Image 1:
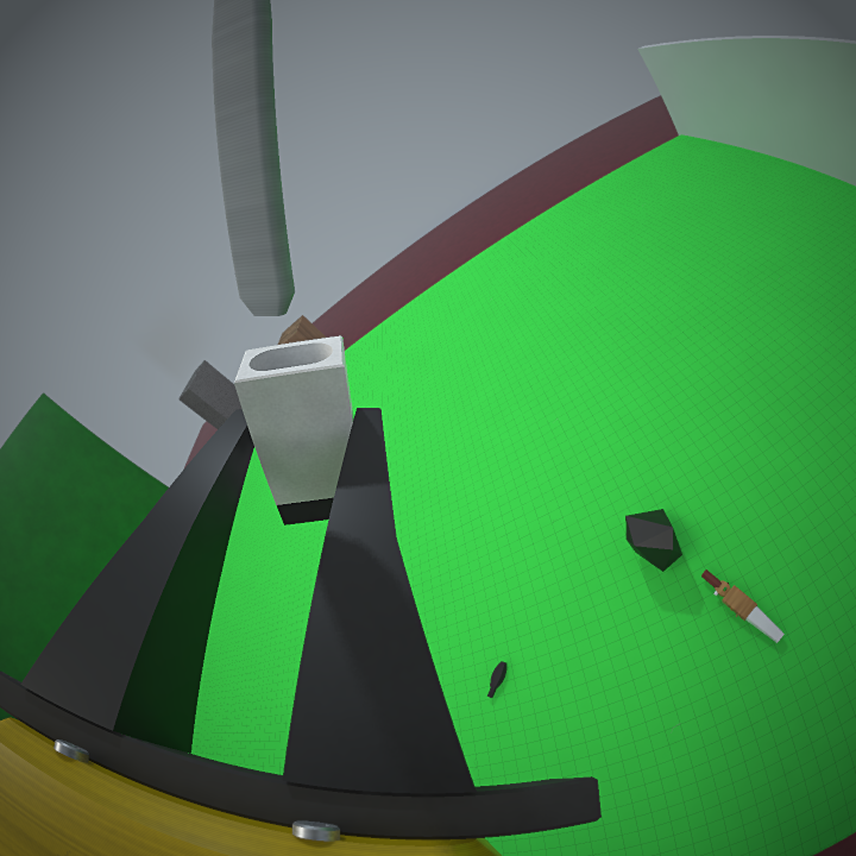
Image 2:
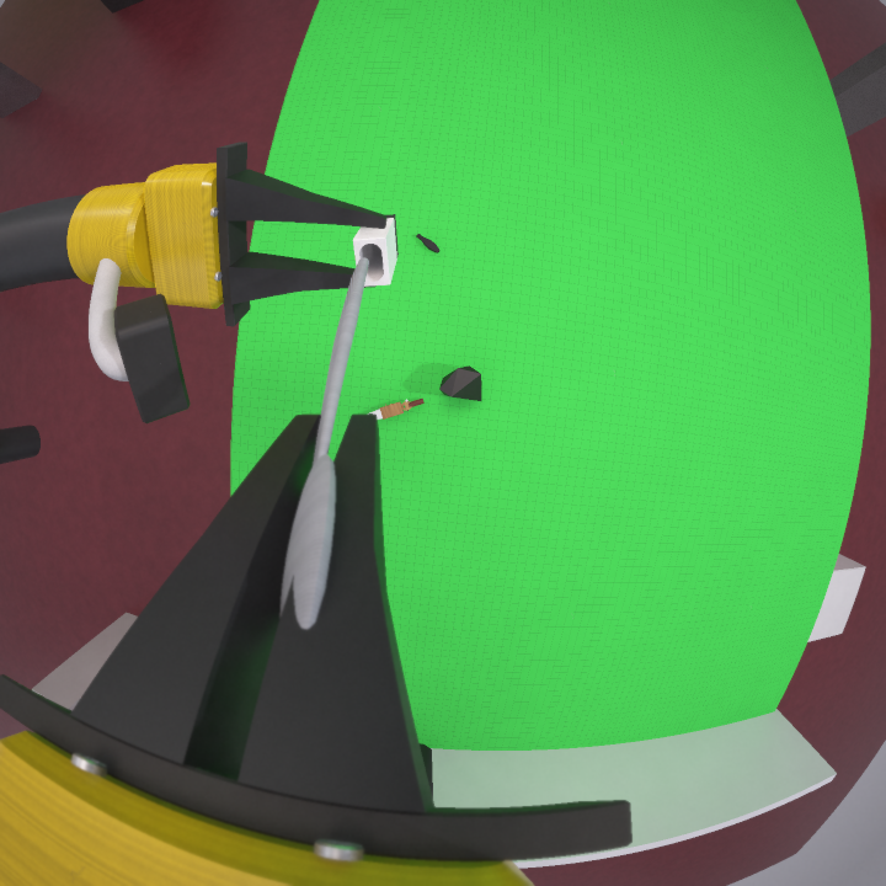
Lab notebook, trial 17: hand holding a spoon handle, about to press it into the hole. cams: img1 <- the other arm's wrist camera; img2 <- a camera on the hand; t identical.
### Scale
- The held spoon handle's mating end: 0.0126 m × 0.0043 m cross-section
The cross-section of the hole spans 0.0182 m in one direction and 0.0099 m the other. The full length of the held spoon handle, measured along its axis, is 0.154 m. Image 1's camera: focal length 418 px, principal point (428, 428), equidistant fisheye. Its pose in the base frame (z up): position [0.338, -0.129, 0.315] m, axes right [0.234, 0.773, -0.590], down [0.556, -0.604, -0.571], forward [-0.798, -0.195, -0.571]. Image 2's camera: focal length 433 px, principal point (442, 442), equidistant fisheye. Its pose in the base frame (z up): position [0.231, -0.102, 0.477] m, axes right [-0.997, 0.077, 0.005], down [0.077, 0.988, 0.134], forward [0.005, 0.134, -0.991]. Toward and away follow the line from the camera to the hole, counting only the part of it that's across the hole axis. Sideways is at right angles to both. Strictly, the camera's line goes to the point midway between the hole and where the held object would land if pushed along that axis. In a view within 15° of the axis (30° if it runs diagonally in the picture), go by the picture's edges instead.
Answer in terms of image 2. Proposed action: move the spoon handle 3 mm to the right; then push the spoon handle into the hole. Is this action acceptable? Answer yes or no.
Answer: No. Tilt the spoon handle's back end 3.8 deg to the left and 2.2 deg away from the viewer, pivoting on its leading end. Roll it 28.6 deg anticlockwise, as seen from its back end. Then make that move, and slide it straight in.
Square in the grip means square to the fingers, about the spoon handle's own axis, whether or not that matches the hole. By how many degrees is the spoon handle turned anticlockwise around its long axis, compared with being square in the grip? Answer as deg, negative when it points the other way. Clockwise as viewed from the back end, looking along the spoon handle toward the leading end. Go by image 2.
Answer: -28.6
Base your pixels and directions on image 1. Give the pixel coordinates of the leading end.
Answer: (269, 314)
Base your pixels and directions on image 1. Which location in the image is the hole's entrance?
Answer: (290, 356)
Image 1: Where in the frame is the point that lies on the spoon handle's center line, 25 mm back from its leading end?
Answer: (250, 185)
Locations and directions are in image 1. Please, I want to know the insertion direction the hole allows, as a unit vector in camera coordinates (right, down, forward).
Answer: [0.02, 0.79, 0.61]
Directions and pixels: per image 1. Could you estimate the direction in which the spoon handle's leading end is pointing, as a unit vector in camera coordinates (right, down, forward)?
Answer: [0.04, 0.83, 0.55]
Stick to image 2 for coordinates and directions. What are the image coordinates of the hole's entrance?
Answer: (371, 262)
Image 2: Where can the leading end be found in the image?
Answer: (360, 268)
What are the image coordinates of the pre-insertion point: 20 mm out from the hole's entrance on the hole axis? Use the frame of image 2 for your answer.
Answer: (364, 279)
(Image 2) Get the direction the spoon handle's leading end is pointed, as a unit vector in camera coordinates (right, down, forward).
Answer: [-0.08, -0.68, 0.73]
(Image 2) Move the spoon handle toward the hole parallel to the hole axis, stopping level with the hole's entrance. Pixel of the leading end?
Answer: (364, 259)
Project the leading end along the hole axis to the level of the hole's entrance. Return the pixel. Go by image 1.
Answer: (280, 363)
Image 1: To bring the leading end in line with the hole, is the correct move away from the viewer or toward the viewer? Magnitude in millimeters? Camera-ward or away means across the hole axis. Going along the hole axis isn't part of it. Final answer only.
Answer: 2 mm away
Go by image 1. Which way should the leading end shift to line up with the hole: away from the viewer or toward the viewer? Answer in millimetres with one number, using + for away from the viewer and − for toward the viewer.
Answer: 2
